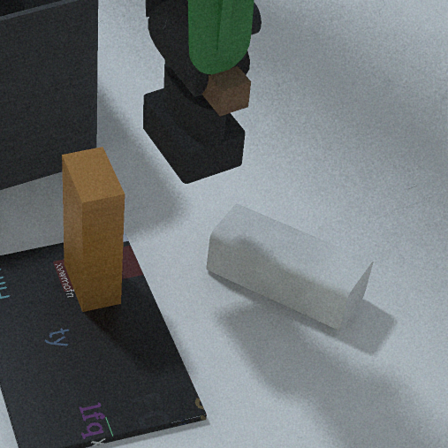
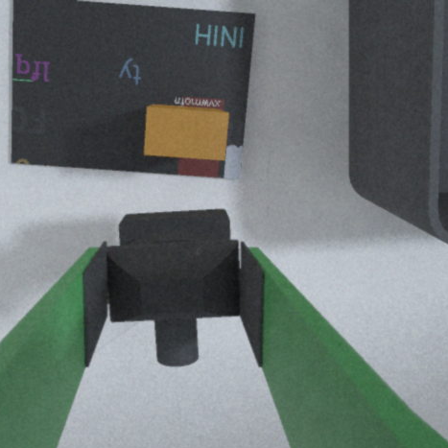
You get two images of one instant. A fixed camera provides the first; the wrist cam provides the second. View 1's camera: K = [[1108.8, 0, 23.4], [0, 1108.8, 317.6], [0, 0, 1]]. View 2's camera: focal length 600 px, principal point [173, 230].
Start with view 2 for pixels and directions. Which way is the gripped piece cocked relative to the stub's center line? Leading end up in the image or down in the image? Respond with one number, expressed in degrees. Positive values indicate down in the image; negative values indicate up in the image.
2
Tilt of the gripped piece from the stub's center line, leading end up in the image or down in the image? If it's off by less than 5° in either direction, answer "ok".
ok
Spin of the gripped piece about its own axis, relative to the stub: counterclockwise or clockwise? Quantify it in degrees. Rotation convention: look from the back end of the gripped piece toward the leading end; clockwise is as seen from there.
Counterclockwise, 8°
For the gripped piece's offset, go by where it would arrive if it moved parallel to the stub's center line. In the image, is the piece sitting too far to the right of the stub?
No
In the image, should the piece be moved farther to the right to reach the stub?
Yes
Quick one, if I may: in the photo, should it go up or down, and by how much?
Up, 33.5 mm
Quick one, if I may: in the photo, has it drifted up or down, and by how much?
Down, 33.5 mm
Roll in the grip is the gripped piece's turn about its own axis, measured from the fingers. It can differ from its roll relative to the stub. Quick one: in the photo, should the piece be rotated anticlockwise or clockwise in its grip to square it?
It should be rotated clockwise in its grip.
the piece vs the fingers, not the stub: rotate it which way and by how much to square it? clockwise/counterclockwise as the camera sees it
clockwise, 3°
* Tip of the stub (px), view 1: [92, 174]
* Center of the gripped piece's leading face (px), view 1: [191, 145]
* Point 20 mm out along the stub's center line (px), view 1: [93, 125]
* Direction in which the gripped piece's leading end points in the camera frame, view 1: [0.07, 0.63, 0.77]
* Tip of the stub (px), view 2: [186, 133]
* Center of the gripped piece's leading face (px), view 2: [176, 245]
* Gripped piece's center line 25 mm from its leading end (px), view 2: [175, 264]
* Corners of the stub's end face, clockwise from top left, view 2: [146, 106], [229, 112], [224, 160], [144, 154]
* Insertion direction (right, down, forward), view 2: [0.00, -0.22, 0.98]
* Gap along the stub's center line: 4.2 mm
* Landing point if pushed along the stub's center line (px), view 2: [176, 241]
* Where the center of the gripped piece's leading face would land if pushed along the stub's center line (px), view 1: [190, 155]
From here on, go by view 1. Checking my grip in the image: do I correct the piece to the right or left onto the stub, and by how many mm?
Left, 31.7 mm
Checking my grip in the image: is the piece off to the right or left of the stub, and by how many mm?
Right, 31.7 mm
